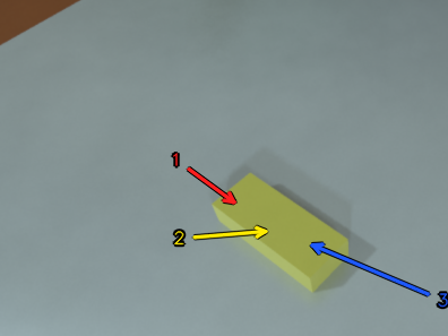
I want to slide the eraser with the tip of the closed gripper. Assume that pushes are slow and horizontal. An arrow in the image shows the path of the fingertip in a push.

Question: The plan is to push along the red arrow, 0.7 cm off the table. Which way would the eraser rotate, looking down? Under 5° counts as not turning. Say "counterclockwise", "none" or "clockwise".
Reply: none
